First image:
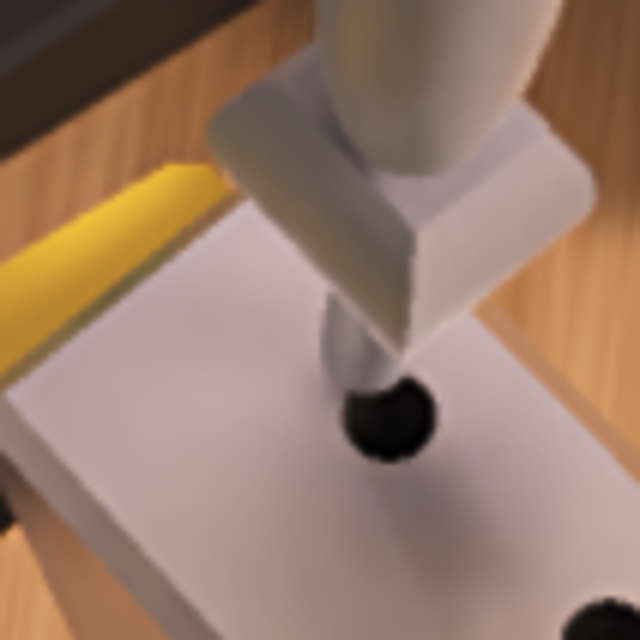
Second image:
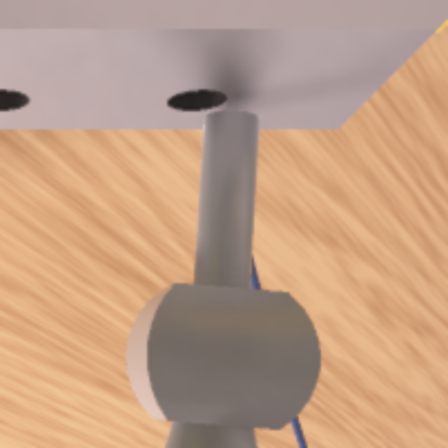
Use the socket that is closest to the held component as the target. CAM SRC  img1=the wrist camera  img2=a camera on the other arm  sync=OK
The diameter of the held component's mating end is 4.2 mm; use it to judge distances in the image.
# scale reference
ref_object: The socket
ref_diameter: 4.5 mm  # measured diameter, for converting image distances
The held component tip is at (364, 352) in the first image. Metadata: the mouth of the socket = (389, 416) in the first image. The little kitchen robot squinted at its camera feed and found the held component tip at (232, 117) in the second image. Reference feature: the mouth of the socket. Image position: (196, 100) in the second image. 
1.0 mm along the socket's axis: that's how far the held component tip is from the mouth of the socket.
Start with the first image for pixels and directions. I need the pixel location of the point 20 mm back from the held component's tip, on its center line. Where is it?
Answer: (404, 149)

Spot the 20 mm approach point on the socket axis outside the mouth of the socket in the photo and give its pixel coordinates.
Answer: (366, 225)

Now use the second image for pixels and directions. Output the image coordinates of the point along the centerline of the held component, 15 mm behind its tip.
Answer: (220, 312)

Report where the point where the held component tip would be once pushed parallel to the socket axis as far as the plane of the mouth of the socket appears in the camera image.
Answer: (231, 105)

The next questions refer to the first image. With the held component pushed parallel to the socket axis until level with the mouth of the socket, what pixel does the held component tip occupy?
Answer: (365, 360)

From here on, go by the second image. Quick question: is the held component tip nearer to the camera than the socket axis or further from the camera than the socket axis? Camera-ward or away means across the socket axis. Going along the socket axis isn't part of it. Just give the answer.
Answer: Further

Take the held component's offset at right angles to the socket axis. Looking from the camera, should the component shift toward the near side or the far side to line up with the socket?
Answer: Near side

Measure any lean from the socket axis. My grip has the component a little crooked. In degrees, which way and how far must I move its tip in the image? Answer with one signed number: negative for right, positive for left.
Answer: 6°

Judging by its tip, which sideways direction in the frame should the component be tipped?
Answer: Left

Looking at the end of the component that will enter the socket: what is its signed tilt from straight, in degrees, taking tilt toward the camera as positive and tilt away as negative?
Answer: 5°

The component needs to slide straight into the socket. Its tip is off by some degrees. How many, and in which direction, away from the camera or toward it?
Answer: 5 degrees, toward the camera.

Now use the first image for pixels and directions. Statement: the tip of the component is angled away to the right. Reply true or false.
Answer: false

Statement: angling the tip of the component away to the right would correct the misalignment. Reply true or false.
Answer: true
